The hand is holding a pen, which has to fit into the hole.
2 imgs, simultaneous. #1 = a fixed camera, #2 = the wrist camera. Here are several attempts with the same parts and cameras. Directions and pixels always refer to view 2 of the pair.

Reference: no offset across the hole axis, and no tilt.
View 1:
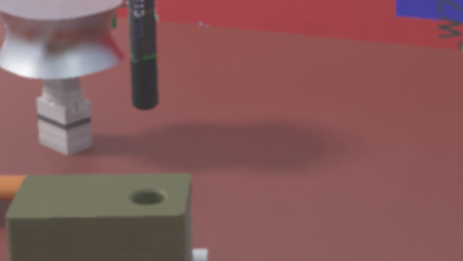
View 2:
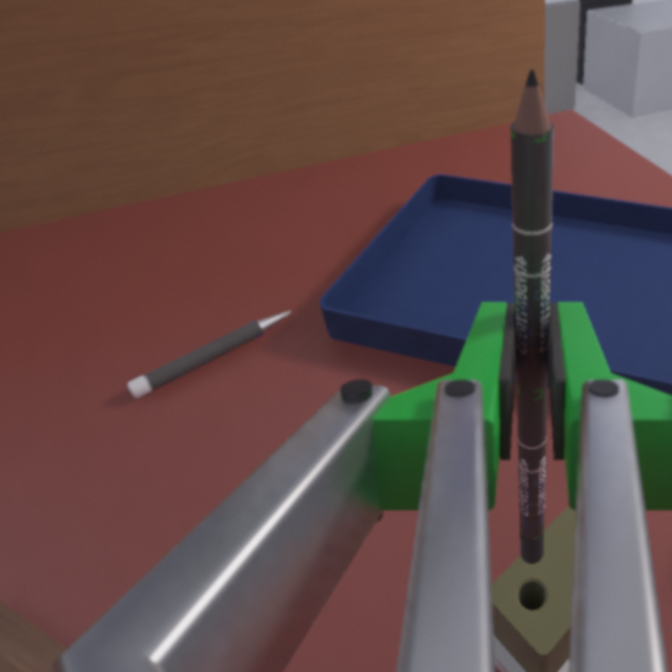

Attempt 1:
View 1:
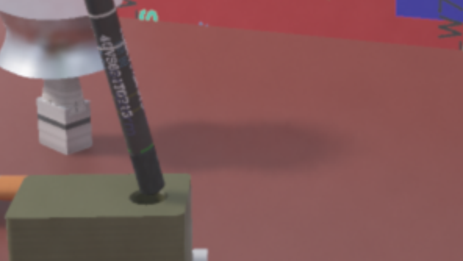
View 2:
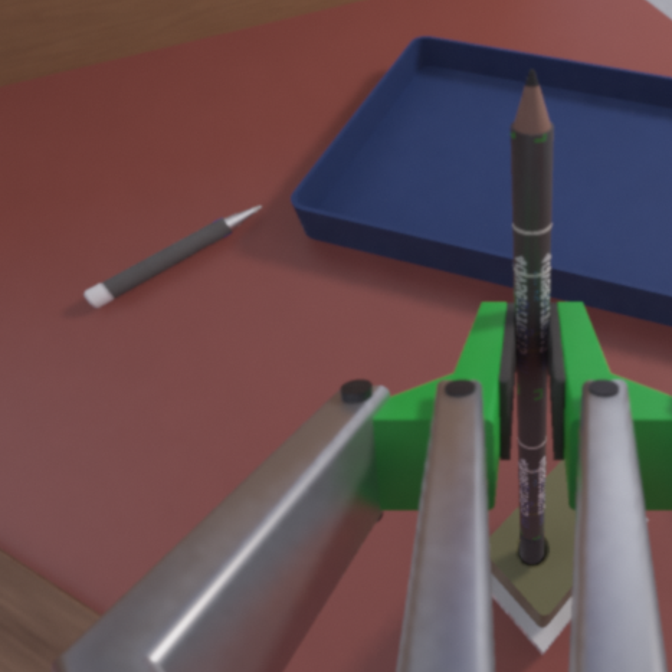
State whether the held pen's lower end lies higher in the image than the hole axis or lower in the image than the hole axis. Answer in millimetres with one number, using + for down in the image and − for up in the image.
1.6
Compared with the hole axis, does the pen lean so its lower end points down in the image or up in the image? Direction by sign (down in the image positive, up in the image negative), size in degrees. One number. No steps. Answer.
15
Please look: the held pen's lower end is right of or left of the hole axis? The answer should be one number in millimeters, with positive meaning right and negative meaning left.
-0.1
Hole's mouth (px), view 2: (532, 549)
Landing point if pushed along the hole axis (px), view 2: (531, 554)

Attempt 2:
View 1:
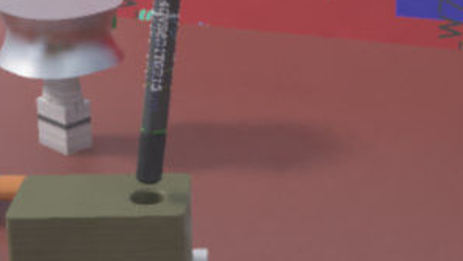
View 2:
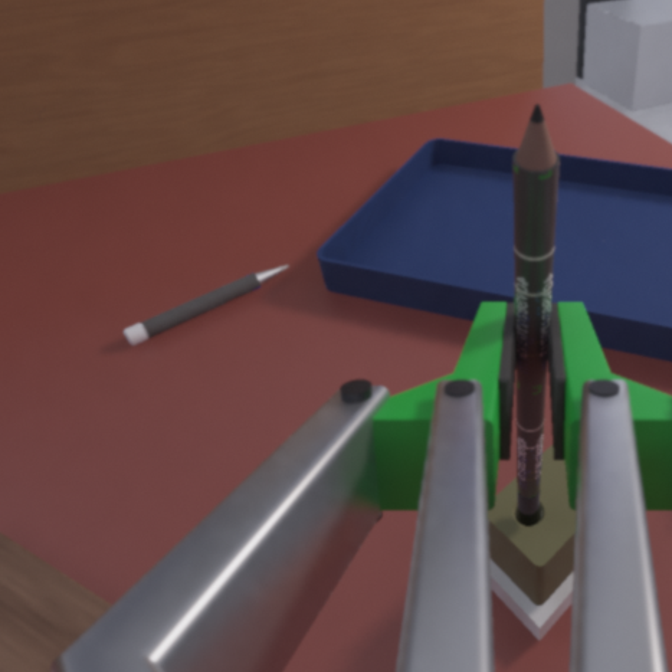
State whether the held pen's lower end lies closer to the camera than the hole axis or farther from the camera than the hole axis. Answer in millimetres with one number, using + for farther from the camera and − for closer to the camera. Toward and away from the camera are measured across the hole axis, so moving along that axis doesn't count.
-0.1
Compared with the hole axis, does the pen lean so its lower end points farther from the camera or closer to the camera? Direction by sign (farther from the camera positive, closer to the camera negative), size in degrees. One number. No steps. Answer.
10
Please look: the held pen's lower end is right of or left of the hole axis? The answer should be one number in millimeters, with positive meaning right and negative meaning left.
-0.1
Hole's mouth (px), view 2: (528, 512)
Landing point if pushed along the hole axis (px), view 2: (528, 512)
